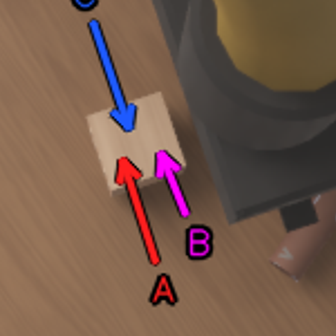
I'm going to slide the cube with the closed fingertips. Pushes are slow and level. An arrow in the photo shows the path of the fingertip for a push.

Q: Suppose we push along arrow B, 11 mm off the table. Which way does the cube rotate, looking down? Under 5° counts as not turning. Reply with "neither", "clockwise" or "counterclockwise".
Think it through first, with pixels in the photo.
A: The push goes from [185, 213] to [161, 154].
In the photo, it goes mostly up.
The center of mass is at [135, 145].
The push's line passes right of the center of mass.
Pushing up, right of the center of mass, turns it counterclockwise.
Answer: counterclockwise
